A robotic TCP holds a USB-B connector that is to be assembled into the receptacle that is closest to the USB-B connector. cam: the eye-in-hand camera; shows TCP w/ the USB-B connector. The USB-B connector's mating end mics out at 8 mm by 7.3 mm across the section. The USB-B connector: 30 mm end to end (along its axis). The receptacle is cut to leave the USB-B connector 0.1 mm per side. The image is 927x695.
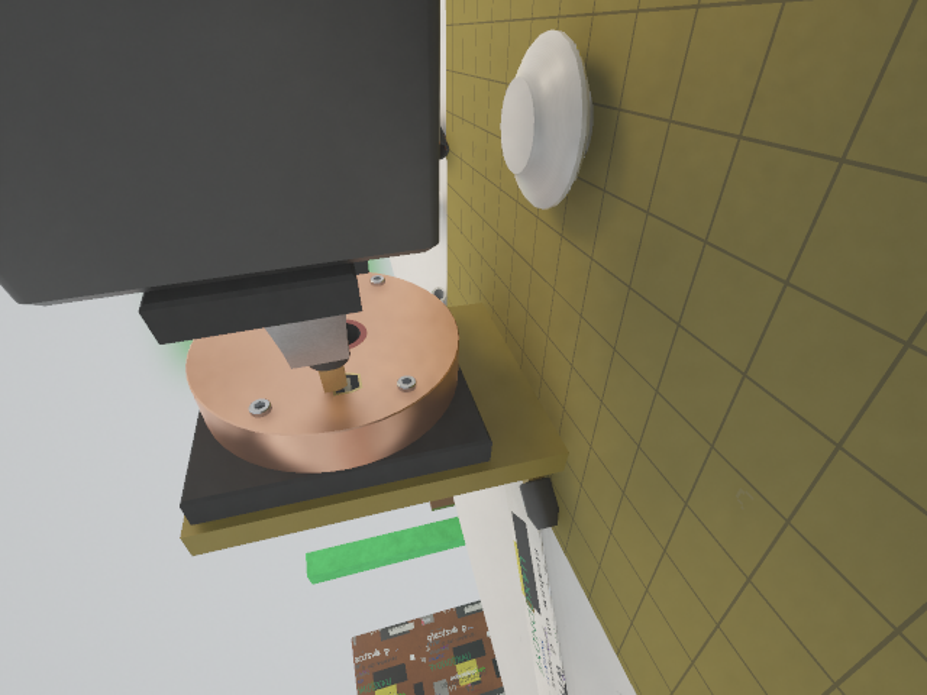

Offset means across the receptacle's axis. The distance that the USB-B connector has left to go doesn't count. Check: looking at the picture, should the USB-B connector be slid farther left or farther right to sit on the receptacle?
Farther right
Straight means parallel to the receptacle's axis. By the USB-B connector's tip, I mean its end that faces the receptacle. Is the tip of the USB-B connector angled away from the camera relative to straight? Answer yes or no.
yes
